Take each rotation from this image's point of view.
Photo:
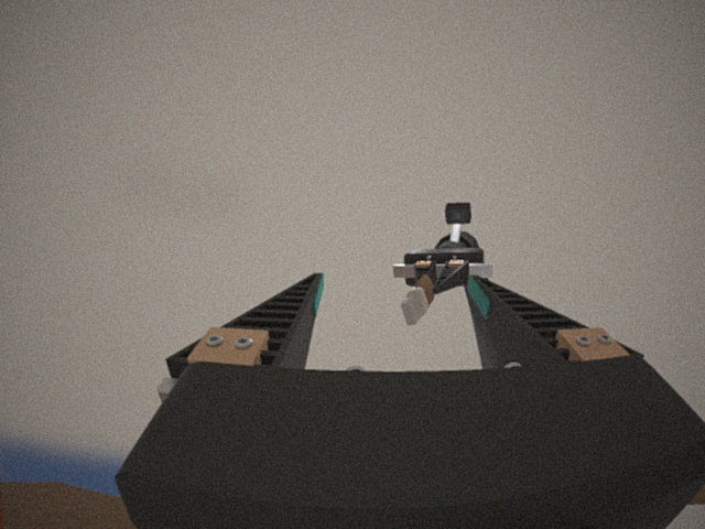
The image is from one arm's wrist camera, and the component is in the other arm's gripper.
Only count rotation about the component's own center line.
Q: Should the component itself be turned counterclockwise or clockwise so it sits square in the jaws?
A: clockwise
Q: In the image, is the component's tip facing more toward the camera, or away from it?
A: toward
